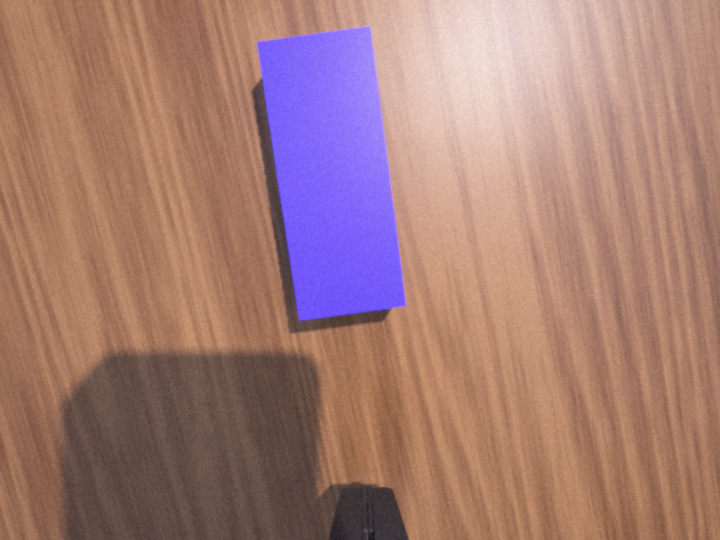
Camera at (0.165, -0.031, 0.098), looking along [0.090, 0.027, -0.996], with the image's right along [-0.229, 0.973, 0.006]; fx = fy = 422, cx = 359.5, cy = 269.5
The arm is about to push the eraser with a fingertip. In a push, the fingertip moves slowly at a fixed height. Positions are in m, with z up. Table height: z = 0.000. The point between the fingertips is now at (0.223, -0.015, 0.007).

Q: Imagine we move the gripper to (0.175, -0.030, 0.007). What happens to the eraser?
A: It slides along with almost no turn.

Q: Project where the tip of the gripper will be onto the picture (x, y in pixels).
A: (350, 278)

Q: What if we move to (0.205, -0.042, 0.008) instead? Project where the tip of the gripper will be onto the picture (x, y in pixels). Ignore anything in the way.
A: (265, 398)

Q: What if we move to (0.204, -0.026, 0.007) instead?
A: (339, 408)
